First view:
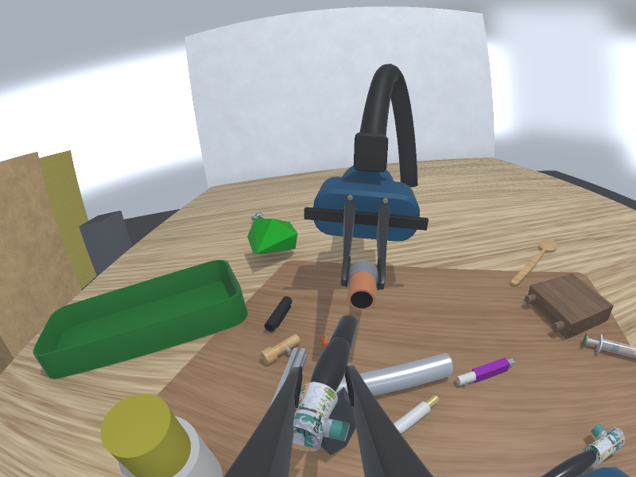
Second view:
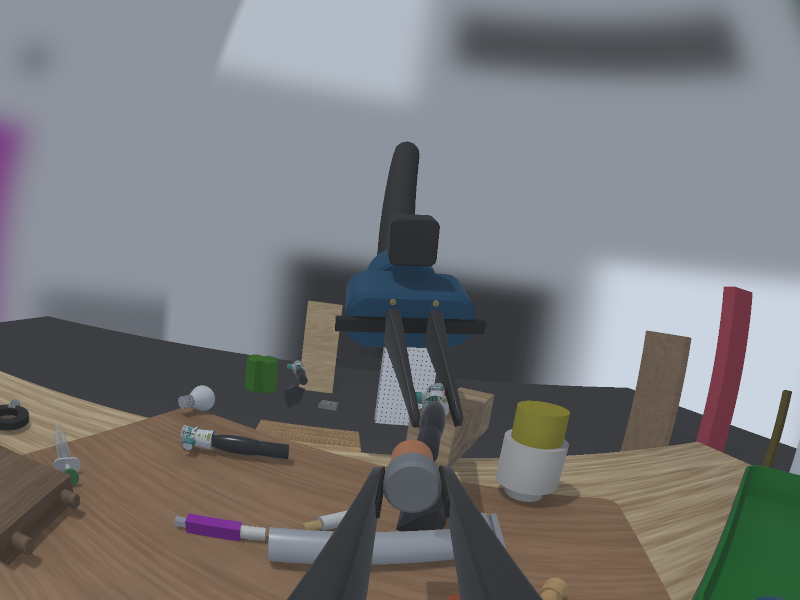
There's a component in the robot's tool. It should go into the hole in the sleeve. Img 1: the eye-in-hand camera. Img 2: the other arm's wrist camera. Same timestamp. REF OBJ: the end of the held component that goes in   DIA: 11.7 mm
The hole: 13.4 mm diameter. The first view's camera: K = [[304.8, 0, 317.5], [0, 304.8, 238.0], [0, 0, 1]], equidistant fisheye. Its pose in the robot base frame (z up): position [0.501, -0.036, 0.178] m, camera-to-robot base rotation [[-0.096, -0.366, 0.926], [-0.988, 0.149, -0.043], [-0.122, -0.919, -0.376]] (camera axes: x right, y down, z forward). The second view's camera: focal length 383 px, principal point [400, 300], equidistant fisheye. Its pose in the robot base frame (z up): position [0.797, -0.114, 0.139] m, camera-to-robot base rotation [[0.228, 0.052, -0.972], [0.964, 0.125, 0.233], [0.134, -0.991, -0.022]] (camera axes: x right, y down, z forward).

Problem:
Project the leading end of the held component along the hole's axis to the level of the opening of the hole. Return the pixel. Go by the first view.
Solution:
[350, 304]

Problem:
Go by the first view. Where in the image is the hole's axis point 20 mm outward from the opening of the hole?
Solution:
[360, 322]

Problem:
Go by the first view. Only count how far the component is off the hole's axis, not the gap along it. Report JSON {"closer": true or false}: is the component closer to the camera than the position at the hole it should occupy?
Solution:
{"closer": false}

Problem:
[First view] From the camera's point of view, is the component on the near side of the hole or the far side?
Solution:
The far side.

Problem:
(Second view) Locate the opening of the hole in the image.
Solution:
[411, 458]

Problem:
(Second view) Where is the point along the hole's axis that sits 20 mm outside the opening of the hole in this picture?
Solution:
[411, 444]

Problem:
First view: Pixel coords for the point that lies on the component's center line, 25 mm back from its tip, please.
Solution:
[338, 349]

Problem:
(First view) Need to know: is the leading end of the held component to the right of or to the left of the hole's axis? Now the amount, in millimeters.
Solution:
left, 6 mm

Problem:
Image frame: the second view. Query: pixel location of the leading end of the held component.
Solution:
[425, 454]

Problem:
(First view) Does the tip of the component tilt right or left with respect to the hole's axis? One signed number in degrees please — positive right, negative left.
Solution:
8

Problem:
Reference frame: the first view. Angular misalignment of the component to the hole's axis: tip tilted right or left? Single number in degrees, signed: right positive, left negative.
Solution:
8

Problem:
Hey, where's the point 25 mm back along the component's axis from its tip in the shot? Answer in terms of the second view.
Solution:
[430, 432]

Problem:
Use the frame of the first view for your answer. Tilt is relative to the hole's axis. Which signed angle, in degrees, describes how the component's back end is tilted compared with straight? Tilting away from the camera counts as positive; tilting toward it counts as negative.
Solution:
-9°

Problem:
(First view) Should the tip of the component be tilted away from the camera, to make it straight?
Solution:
No

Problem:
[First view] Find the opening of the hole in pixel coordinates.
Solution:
[361, 300]

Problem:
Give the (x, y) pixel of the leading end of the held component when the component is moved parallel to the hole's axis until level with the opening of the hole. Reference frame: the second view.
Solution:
[427, 467]

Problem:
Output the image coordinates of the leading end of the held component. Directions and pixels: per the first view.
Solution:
[348, 323]

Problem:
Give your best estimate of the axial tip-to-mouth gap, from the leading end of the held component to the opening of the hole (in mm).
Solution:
17 mm
